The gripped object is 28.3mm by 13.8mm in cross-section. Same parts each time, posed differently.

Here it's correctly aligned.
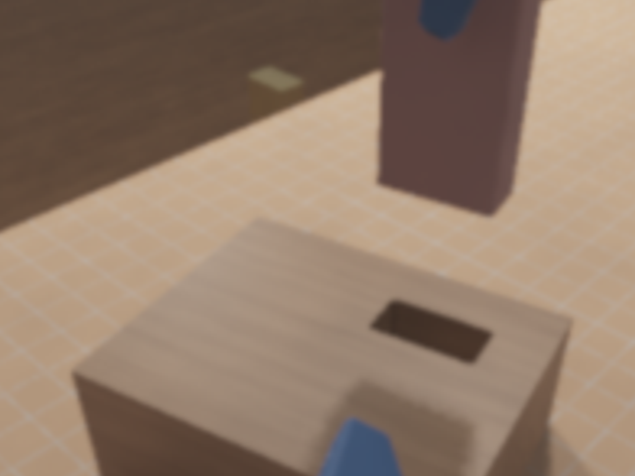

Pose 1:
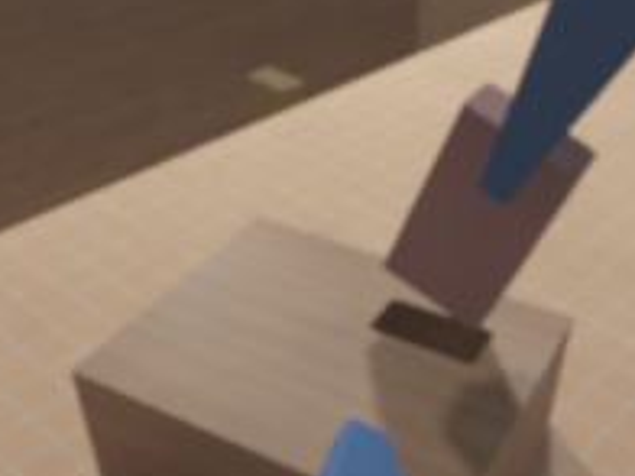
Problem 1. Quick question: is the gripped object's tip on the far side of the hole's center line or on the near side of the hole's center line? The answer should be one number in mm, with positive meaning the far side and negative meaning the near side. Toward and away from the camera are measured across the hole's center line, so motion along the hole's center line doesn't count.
+3.0
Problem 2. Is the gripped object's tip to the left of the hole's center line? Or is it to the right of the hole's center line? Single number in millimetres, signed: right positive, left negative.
+1.0
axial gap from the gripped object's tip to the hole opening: 11.9 mm

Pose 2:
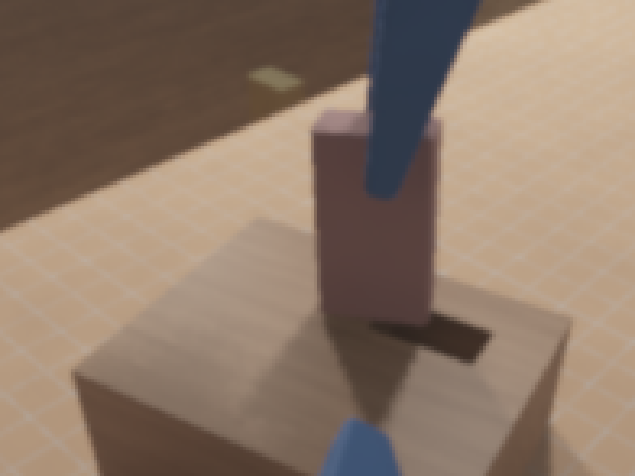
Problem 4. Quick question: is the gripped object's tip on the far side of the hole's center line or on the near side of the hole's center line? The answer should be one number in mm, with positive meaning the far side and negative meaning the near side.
+7.5
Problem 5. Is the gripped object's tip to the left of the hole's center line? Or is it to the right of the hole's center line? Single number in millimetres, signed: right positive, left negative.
-14.3
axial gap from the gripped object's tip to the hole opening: 1.1 mm

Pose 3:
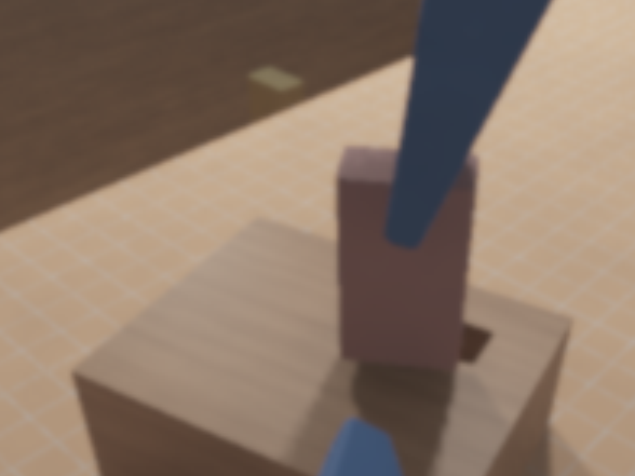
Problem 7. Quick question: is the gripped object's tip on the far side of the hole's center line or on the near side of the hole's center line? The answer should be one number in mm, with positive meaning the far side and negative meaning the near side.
-11.8
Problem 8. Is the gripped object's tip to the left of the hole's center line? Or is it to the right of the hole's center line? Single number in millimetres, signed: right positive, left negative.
-7.1
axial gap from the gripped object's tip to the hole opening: 3.9 mm

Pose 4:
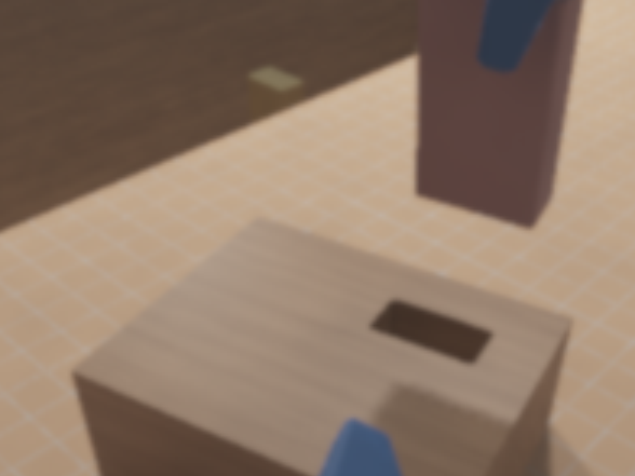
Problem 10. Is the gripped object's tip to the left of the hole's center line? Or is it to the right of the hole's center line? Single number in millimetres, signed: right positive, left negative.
+8.7
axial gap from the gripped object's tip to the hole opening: 40.0 mm

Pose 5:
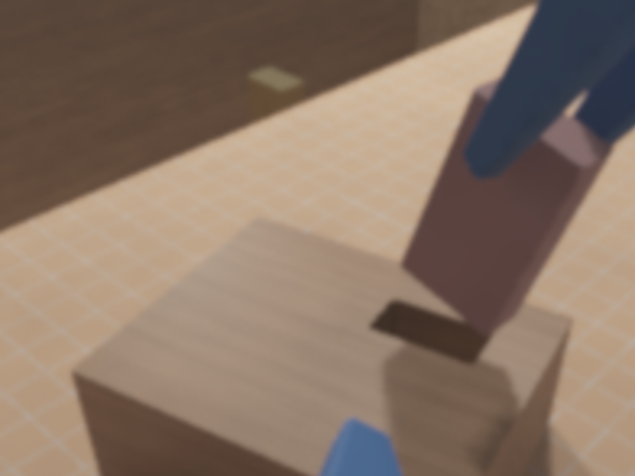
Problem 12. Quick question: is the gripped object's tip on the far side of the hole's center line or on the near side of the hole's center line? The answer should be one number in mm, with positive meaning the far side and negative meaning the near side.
-2.3
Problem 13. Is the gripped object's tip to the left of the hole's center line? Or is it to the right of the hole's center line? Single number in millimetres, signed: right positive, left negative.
+5.4
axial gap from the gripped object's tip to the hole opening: 15.1 mm

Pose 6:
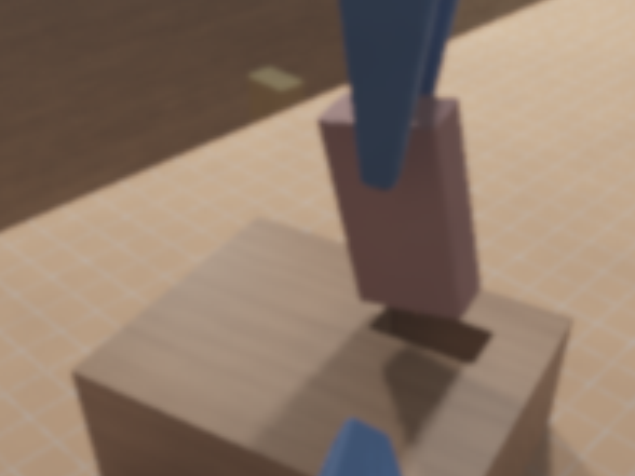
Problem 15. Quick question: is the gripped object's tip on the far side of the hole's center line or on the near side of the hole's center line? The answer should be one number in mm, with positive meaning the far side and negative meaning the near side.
+0.8
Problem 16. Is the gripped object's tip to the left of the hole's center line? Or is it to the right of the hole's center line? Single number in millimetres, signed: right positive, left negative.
-3.6
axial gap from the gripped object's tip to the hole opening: 10.6 mm

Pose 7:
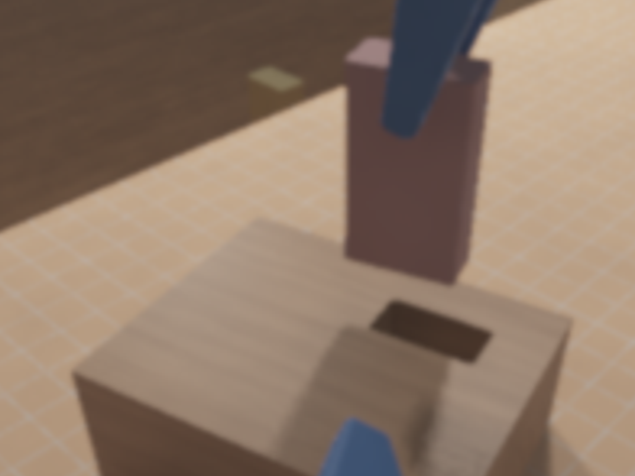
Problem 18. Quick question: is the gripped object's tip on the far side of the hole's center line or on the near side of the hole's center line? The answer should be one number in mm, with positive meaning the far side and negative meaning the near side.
+3.6
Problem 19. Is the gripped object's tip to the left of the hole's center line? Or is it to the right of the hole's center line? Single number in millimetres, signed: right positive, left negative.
-7.5
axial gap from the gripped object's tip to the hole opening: 19.0 mm
